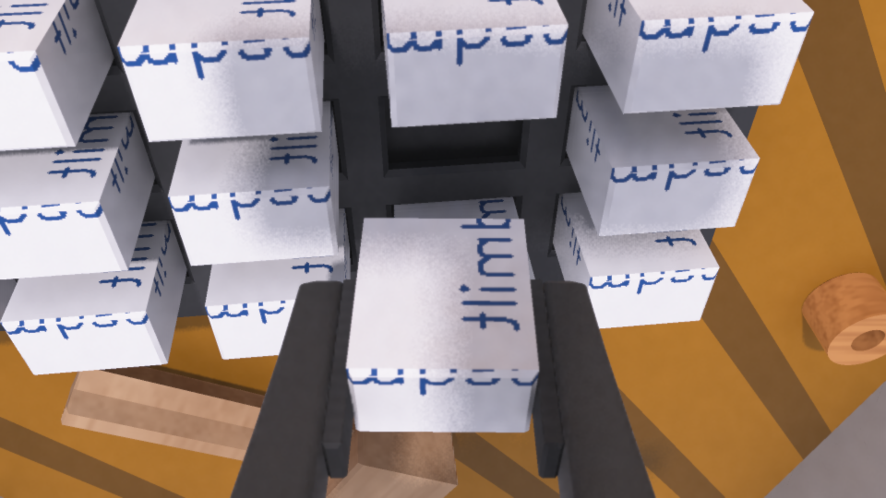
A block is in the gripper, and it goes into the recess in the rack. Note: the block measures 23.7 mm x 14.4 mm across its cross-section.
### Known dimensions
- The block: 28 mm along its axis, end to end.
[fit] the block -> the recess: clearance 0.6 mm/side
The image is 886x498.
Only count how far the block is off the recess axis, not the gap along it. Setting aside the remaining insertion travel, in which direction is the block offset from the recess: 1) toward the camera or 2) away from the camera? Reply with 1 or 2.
2
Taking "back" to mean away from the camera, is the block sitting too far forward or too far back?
too far back
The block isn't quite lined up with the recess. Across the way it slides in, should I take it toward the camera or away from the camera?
toward
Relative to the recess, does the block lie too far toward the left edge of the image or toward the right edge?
It lies too far toward the left edge.
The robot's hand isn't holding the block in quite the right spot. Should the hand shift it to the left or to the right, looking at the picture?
It should shift it to the right.
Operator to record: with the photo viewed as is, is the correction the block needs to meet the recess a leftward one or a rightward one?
Rightward
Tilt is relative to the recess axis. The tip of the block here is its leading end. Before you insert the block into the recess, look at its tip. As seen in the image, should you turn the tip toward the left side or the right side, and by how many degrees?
The left side, 7 degrees
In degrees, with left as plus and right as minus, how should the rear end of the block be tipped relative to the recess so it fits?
-7°
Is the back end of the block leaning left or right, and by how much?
Left, 7°
